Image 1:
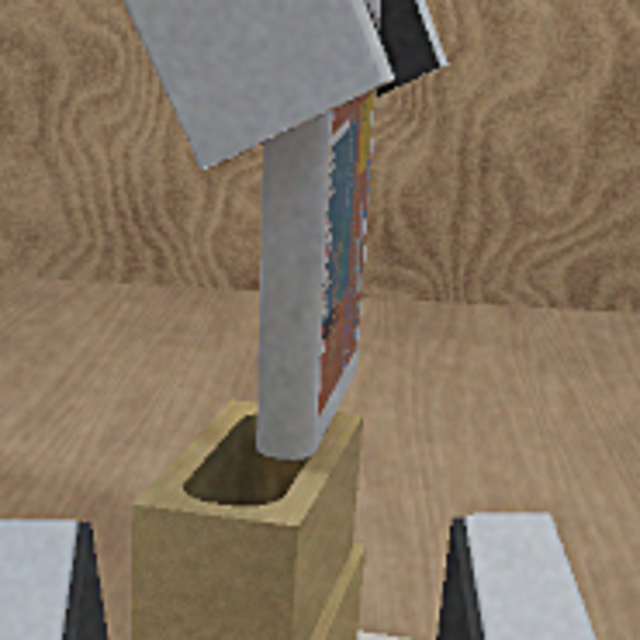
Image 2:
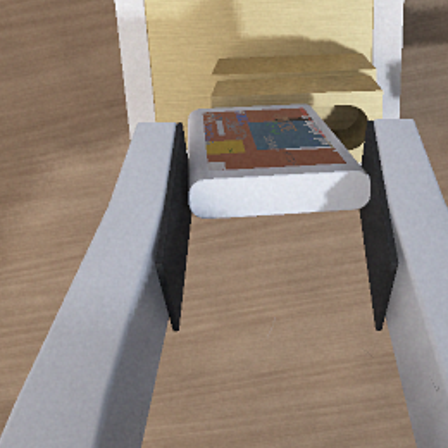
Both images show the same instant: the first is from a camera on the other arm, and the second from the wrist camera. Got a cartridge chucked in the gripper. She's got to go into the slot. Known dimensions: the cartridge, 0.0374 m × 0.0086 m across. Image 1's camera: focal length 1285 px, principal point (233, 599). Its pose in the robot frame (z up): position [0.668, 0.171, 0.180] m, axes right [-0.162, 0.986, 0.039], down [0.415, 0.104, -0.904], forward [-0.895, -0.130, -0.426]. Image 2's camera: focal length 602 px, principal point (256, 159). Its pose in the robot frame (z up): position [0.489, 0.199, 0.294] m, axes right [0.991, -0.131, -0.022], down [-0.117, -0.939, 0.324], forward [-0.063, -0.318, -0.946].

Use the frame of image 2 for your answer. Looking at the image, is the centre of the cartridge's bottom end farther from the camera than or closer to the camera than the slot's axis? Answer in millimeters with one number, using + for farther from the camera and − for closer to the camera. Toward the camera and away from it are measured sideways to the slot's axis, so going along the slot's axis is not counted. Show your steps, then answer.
Image 2: tip at (252, 120), slot at (297, 129)
Image 1: tip at (309, 407), slot at (260, 454)
Let g be the gap along the axis, d the offset away from image 2's camera, and s the offset to the right in image 2
s ≈ -13.4 mm
In image 2 it looks -4.7 mm out along the axis: 0.28 g + 0.95 d + 0.13 s = -4.7
In image 1 it looks 7.6 mm out along the axis: 0.95 g + 0.07 d - 0.31 s = 7.6
Solving: g = 3.9 mm, d = -4.3 mm
Final answer: -4.3
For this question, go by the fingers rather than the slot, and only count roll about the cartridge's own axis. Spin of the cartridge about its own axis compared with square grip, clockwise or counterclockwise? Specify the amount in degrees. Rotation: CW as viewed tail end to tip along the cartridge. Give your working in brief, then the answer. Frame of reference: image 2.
Across its tip, its midline runs from (188, 123) to (314, 117)
Square in the fingers, that would run from (188, 123) to (314, 117)
So it's rolled about 0°
Final answer: 0°
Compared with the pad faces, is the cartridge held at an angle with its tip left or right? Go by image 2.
left
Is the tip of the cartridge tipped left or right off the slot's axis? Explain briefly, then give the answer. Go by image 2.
Tip at (252, 120)
50 mm back along its center line: (275, 178)
If it were straight, that would be at (245, 181)
The difference has a component of 30.3 px right
At about 4.62 px/mm, that's 30.3 / 4.62 = 6.6 mm
Its tail end leans asin(6.6 / 50) = 8° that way, so its tip points left
Final answer: left
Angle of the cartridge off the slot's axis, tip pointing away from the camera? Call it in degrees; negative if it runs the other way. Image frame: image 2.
0
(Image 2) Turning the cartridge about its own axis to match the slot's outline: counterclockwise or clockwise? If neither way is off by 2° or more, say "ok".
ok
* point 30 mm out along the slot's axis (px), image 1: (270, 245)
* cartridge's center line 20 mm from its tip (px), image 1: (315, 280)
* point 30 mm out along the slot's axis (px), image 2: (301, 162)
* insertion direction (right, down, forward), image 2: [0.02, -0.32, 0.95]
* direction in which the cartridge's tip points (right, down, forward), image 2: [-0.11, -0.31, 0.94]
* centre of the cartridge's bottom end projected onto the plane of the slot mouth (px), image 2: (252, 116)
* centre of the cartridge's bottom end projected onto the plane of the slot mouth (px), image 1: (308, 431)
